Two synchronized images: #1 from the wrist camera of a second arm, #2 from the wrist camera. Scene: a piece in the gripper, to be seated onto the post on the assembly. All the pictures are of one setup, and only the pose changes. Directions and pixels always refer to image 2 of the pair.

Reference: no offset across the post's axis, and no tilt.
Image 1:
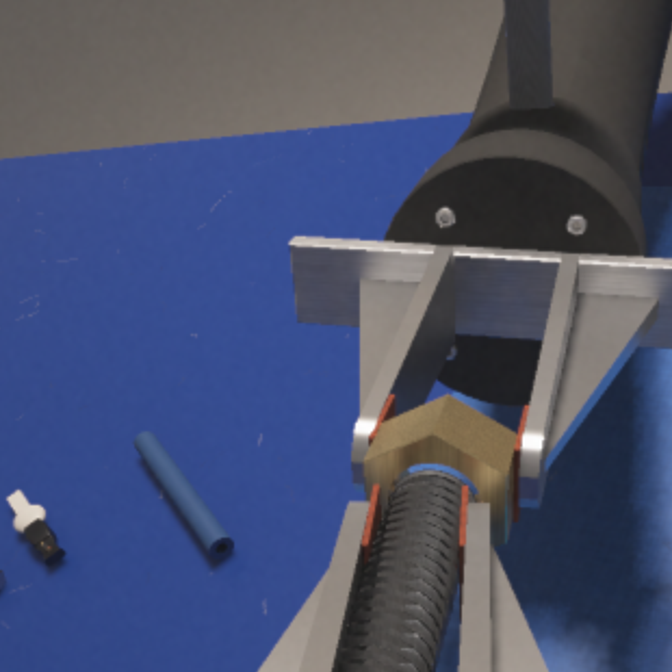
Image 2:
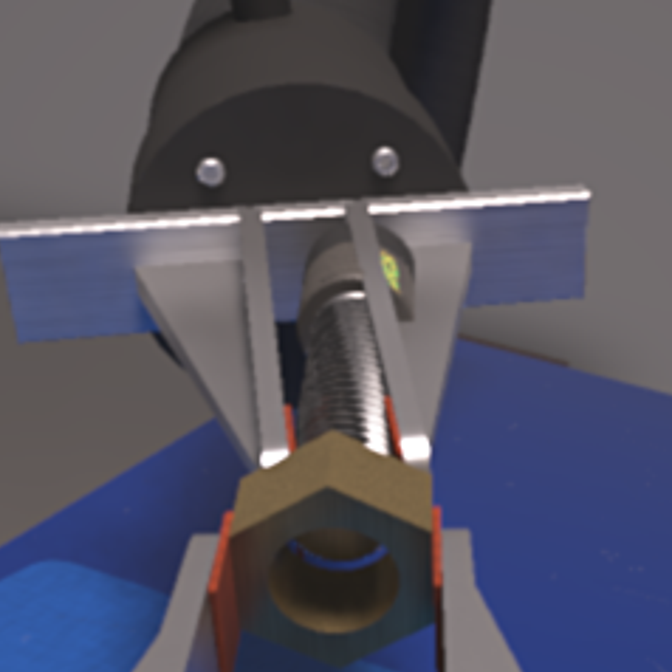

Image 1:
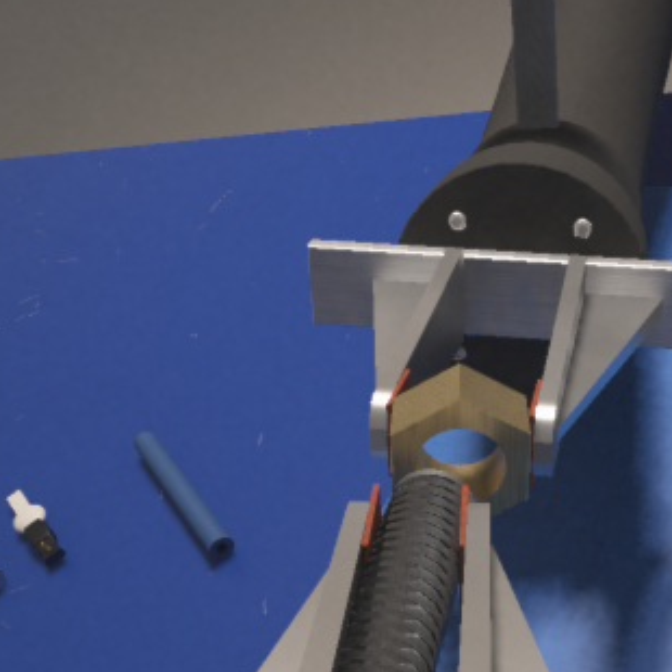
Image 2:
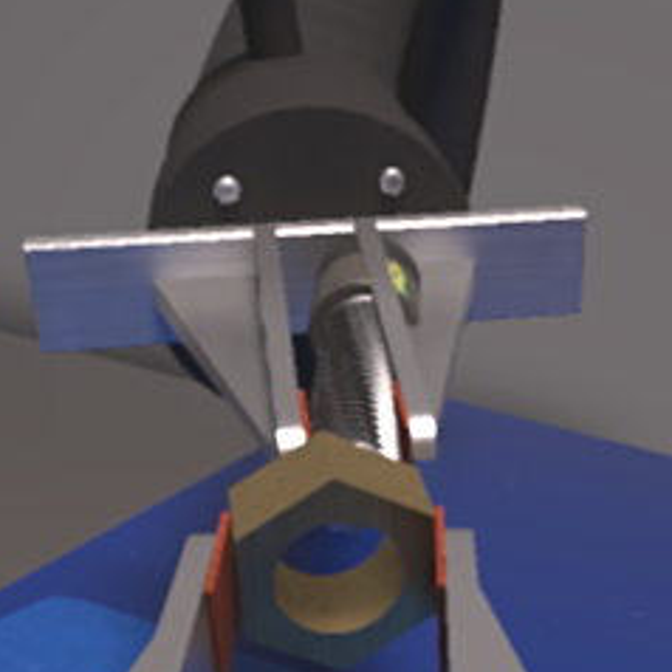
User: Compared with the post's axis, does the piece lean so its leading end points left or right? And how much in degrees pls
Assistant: left, 10 degrees
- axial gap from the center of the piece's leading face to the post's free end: 10.8 mm

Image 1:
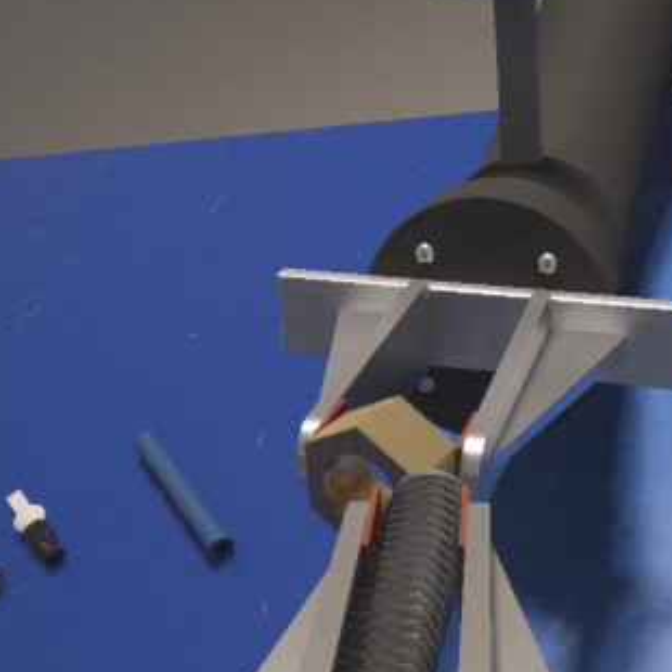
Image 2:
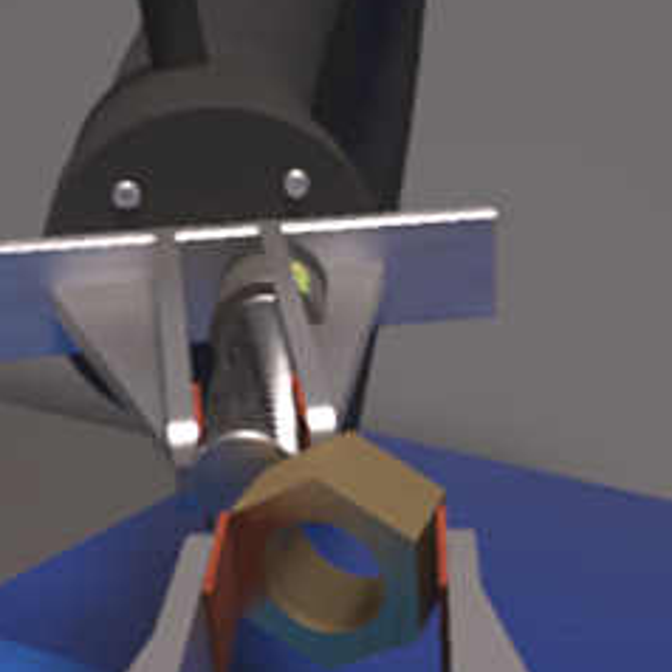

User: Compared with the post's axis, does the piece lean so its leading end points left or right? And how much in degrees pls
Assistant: right, 20 degrees
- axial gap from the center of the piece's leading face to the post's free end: 6.4 mm
